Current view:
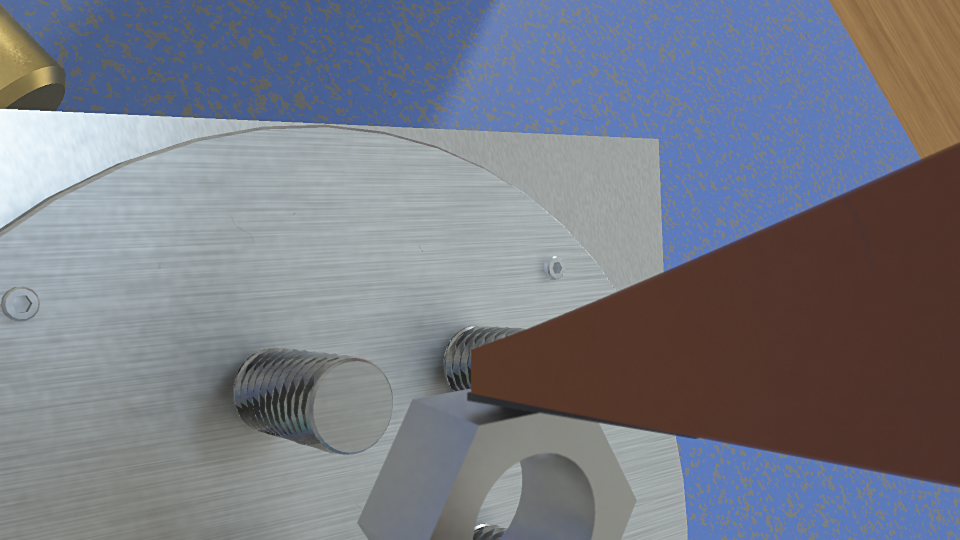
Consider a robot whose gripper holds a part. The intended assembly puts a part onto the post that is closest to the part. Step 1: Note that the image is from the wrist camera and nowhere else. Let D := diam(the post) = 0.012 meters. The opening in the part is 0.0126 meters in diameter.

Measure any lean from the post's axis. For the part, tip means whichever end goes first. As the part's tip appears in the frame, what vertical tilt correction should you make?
Tip tilted down

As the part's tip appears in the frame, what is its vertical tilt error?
Tip tilted up

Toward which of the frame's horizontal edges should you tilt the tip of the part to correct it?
Toward the bottom edge

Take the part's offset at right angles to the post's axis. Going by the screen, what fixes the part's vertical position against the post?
Bring it higher

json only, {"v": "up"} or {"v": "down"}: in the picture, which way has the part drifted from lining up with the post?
{"v": "down"}

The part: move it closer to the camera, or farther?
Farther

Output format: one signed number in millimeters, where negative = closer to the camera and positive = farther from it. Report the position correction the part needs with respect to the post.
5.7

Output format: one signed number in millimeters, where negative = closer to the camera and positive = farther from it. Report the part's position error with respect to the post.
-5.7
